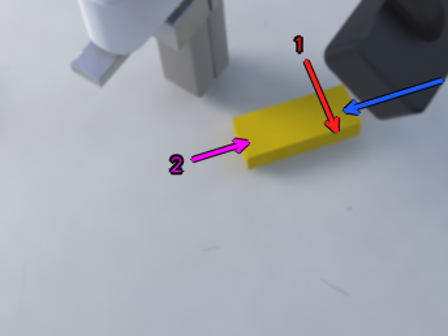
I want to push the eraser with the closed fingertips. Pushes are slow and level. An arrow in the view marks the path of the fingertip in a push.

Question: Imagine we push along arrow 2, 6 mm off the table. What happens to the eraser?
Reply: It slides along with almost no turn.
